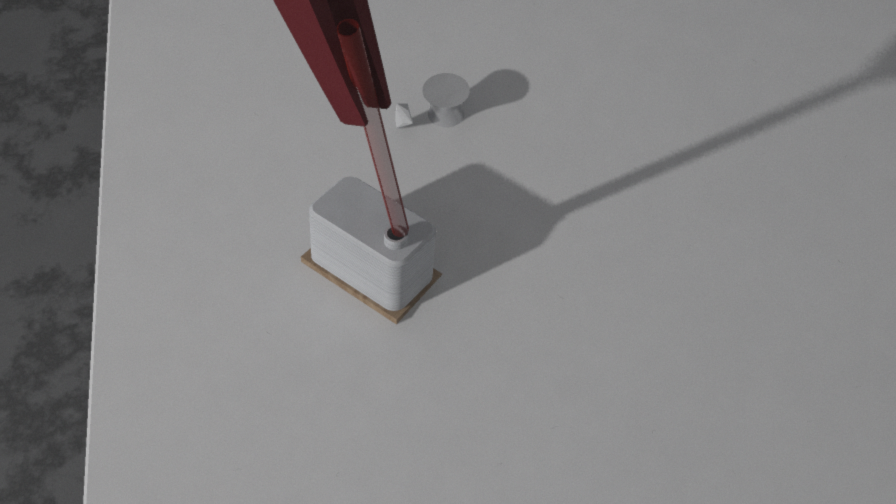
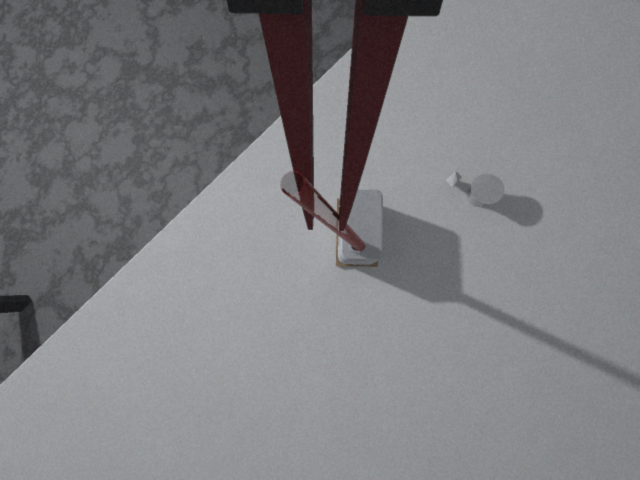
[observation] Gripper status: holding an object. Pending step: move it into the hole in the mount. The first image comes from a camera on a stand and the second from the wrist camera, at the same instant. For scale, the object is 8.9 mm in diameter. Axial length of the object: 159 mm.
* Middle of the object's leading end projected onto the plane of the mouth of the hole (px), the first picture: (400, 231)
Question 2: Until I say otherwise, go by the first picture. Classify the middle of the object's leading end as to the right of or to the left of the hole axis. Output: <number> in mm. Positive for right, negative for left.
2
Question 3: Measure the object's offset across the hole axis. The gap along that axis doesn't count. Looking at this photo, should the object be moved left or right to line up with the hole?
It should be moved left.
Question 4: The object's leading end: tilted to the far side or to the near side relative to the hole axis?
Far side
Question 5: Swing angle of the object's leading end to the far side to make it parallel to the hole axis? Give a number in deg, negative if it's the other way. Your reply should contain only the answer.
-12
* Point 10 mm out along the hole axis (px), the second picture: (358, 243)
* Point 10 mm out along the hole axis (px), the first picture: (396, 220)
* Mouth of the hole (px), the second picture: (356, 245)
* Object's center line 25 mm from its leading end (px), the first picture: (394, 204)
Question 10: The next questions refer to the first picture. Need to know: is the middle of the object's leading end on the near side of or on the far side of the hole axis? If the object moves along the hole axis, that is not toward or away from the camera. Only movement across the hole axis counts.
Far side
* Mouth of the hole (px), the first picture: (396, 233)
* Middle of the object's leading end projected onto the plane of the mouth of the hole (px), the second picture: (360, 246)
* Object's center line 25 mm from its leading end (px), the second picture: (355, 241)
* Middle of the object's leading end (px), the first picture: (400, 229)
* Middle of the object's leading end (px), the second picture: (360, 245)
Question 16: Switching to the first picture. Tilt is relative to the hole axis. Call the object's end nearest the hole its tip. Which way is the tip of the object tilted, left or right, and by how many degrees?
Right, 9 degrees
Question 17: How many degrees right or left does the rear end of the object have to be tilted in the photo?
9° right.
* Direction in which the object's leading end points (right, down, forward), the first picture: [0.09, 0.47, 0.88]
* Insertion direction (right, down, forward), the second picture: [0.02, 0.16, 0.99]
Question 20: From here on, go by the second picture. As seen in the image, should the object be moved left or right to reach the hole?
Left
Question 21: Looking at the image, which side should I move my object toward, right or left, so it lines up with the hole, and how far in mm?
Left, 3 mm
